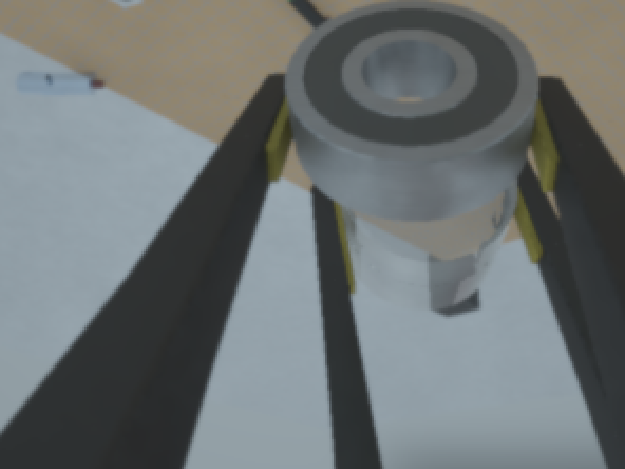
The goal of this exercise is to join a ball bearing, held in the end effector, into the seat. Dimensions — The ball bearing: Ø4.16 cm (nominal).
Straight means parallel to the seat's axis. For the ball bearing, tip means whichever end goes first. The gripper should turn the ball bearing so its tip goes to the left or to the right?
So the tip goes to the left.
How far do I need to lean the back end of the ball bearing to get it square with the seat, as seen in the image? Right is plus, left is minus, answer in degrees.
5.5°
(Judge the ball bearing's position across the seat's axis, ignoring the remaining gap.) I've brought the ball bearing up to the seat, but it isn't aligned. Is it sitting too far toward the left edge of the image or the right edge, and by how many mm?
The left edge, 5.2 mm
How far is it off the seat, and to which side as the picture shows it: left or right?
5.2 mm to the left
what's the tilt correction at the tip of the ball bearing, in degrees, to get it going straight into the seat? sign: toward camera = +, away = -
-10.8°
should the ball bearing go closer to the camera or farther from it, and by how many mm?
farther from the camera, 18.5 mm
